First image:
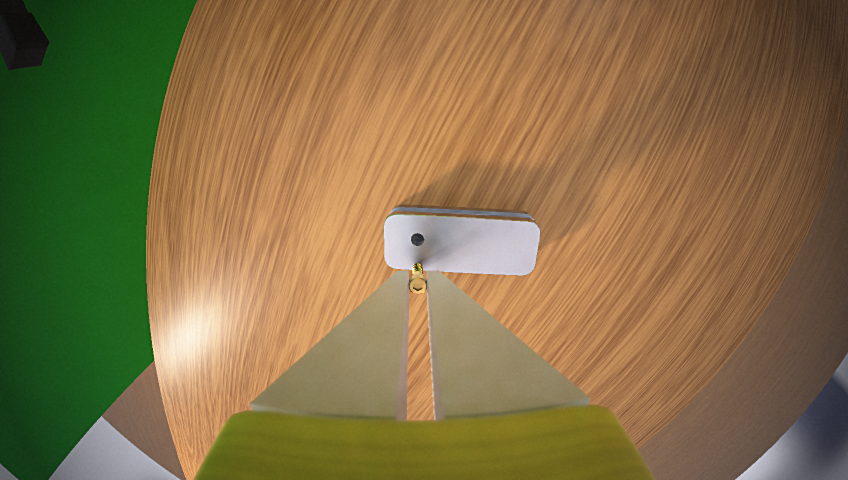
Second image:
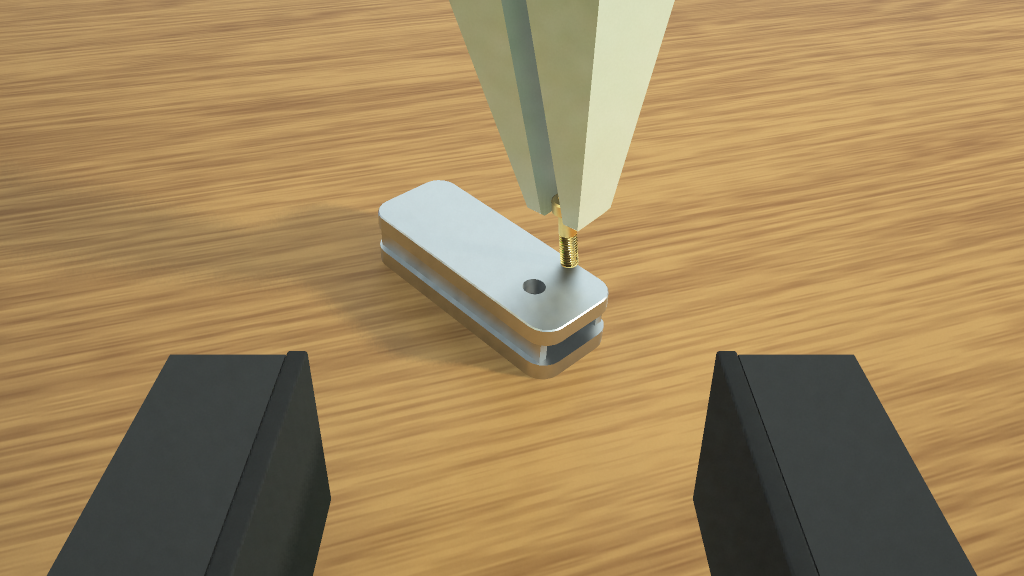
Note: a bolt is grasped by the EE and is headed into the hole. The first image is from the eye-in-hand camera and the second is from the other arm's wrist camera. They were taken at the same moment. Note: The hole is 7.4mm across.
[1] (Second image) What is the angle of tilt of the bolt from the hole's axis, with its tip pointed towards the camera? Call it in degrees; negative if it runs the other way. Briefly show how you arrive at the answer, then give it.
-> If it were straight, the bolt would be seen about 51° from end-on
It's seen about 52° from end-on
Its back end leans 52 - 51 = 1° further from the camera, so its tip points nearer to the camera
Answer: 1
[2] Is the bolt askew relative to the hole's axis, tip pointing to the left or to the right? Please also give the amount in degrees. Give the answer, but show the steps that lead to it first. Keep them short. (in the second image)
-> Tip at (569, 263)
10 mm back along its center line: (568, 238)
If it were straight, that would be at (572, 238)
The difference has a component of 4.1 px to the left
At about 3.15 px/mm, that's 4.1 / 3.15 = 1.3 mm
Its back end leans asin(1.3 / 10) = 7° that way, so its tip points to the right
Answer: 7 deg right
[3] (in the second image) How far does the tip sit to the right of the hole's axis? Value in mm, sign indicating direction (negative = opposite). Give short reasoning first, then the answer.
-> Tip at (569, 263), hole at (534, 286)
Gap along the axis ≈ 0.5 mm
Pushed straight in, it lands at (569, 264)
Its miss has a component of 32.8 px to the right
Scale that way ≈ 3.12 px/mm
Offset = 32.8 / 3.12 = 10.5 mm
Answer: 10.5
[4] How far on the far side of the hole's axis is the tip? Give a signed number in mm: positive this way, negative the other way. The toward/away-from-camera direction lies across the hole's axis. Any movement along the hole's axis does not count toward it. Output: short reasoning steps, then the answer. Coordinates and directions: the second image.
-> The second image: tip at (569, 263), hole at (534, 286)
The first image: tip at (417, 267), hole at (417, 239)
Let g be the gap along the axis, d the offset away from the second image's camera, and s the offset to the right in the second image
s ≈ 10.5 mm
In the second image it looks 8.6 mm out along the axis: 0.76 g + 0.65 d - 0.02 s = 8.6
In the first image it looks 4.6 mm across the axis (right is positive): 0.82 d - 0.57 s = 4.6
Solving: g = 0.6 mm, d = 12.9 mm
Answer: 12.9
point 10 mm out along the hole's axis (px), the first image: (415, 246)
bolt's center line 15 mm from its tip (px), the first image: (417, 278)
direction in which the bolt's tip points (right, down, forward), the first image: [-0.02, -0.29, 0.96]
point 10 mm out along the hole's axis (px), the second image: (536, 261)
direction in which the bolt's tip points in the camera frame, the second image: [0.08, 0.77, 0.63]
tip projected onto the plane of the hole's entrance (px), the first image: (417, 267)
